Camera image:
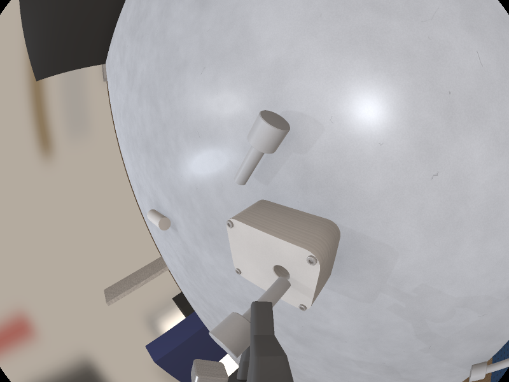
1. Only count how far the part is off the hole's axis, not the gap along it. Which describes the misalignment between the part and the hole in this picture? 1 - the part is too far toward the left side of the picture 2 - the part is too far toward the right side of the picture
2
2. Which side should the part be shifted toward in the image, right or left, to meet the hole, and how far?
Left, 6 mm
